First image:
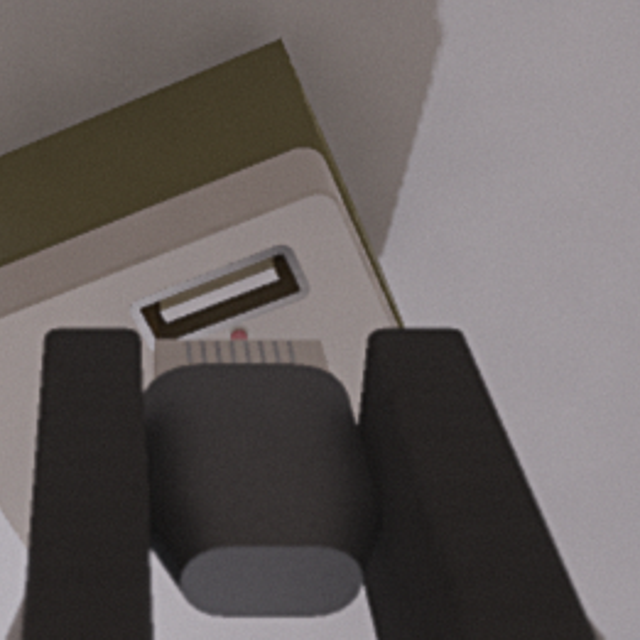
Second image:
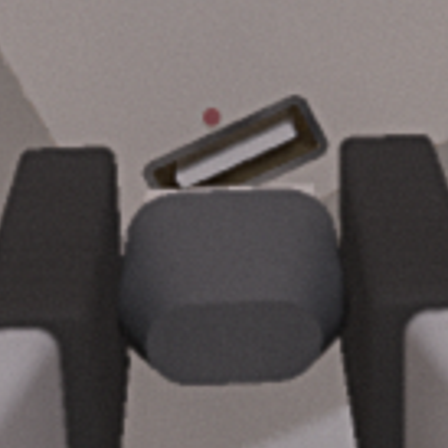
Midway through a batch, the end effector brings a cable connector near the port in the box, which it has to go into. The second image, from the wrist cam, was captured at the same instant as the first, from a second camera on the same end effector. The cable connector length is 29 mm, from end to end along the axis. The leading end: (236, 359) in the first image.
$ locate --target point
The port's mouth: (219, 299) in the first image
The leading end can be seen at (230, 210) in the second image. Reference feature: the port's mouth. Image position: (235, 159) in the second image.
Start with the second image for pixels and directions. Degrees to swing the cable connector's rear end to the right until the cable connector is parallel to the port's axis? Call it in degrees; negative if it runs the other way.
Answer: -1
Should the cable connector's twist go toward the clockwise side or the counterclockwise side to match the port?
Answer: counterclockwise
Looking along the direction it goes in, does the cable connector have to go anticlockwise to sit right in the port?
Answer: Yes
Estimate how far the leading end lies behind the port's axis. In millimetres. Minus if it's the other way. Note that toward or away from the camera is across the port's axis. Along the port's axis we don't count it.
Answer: +0.8
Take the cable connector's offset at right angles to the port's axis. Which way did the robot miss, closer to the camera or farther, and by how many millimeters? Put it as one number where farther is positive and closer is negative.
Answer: +0.8 mm
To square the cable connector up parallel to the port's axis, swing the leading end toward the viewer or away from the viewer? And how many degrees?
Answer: 1° toward
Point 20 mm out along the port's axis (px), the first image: (240, 418)
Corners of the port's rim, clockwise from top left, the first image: (138, 308), (283, 251), (301, 291), (158, 345)
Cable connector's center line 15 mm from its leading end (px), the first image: (252, 463)
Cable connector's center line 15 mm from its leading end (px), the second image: (232, 274)
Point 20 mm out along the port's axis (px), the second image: (235, 237)
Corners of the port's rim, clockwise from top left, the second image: (150, 171), (296, 102), (320, 147), (175, 214)
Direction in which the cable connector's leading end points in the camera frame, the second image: [-0.07, -0.36, 0.93]
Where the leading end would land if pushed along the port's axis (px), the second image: (230, 166)
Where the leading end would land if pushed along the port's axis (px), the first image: (224, 293)
